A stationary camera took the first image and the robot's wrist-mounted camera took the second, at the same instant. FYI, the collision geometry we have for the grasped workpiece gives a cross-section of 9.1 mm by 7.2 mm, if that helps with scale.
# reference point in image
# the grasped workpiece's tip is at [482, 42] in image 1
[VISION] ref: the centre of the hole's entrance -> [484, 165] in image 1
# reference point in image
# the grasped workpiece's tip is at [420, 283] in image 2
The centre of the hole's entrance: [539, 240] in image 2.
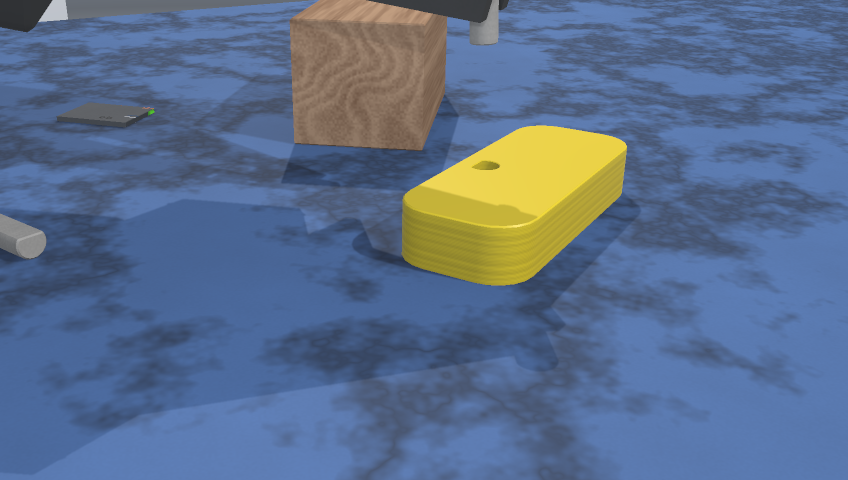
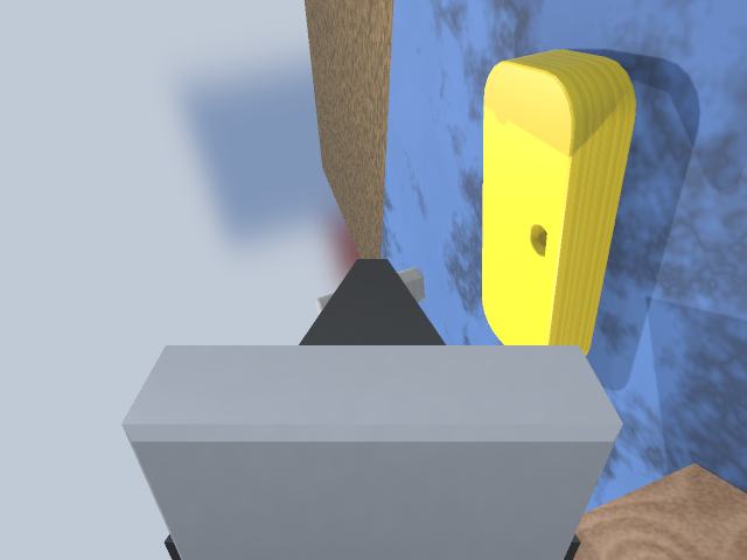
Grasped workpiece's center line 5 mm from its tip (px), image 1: [483, 25]

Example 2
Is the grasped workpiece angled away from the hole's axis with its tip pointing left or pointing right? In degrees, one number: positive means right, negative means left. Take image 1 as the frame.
2
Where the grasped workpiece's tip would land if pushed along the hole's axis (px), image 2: [544, 244]
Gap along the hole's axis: 38 mm
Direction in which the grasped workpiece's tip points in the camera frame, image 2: [0.93, -0.29, 0.23]
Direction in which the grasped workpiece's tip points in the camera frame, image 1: [0.02, 0.92, 0.39]

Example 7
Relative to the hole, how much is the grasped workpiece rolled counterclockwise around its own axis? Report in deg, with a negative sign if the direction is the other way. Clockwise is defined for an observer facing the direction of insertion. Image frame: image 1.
0

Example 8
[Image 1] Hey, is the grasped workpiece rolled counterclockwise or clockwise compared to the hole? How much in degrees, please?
0°

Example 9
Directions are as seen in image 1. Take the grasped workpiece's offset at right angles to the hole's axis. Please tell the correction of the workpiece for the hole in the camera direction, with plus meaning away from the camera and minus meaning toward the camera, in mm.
-1 mm

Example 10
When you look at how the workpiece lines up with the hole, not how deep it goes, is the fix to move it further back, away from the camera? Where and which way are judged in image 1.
No
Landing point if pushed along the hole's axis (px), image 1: [477, 163]
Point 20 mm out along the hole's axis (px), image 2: [476, 260]
